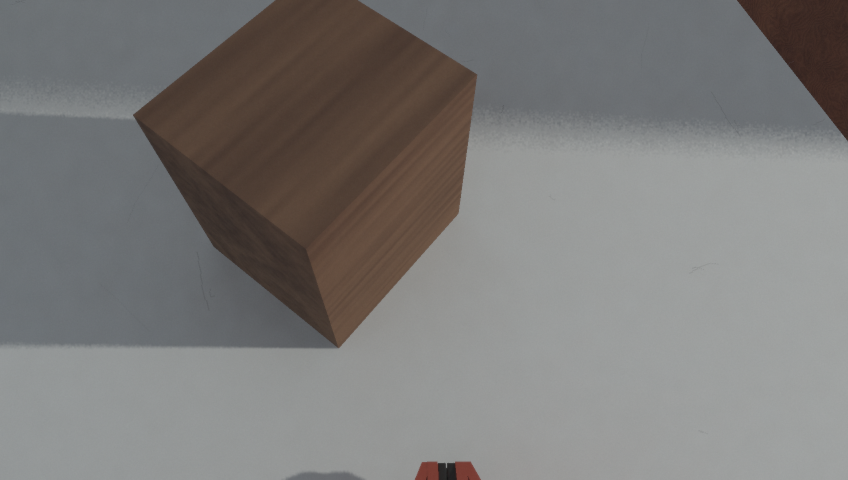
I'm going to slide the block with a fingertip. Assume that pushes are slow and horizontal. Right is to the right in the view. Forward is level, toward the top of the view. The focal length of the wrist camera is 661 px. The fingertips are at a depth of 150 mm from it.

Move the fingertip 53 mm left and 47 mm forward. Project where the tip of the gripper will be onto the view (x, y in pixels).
[238, 276]

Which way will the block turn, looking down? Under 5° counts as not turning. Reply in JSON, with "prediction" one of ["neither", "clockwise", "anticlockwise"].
{"prediction": "neither"}

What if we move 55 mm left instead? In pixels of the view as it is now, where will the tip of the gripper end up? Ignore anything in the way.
[200, 470]

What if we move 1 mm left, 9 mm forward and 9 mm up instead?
[444, 422]
